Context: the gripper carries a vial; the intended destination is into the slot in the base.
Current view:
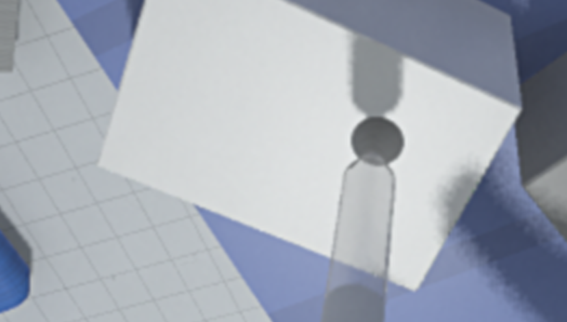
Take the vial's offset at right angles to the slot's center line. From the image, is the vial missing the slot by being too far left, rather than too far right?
Yes

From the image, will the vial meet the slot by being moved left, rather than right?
No

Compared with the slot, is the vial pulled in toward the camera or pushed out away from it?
Pulled in
